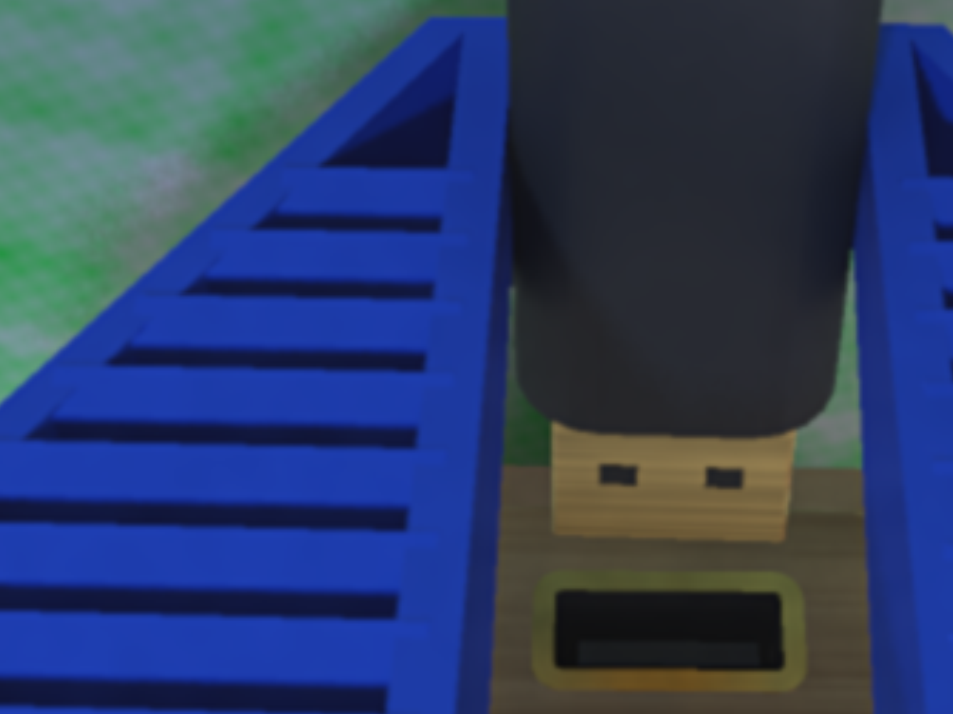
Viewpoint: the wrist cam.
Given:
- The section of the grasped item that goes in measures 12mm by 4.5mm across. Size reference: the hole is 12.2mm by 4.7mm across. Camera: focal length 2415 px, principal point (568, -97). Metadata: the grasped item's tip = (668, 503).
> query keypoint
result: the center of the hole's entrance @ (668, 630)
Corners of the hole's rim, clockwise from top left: (554, 589), (781, 591), (785, 671), (553, 669)
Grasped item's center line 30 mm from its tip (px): (687, 110)
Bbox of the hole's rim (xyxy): [553, 589, 785, 671]
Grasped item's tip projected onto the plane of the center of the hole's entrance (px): (665, 578)

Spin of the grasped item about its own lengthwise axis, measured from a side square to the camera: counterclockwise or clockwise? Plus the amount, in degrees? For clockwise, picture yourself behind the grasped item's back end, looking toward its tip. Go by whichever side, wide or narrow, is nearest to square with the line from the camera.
Counterclockwise, 2°

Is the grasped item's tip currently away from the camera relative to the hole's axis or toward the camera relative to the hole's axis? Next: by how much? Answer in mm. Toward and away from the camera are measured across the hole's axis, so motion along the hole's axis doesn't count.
Away, 3.1 mm

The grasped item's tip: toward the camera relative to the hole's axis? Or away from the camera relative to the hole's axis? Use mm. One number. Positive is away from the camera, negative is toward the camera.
+3.1

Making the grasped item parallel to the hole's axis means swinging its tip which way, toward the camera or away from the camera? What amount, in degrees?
Away, 1°

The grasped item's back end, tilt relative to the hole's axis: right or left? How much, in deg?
0°
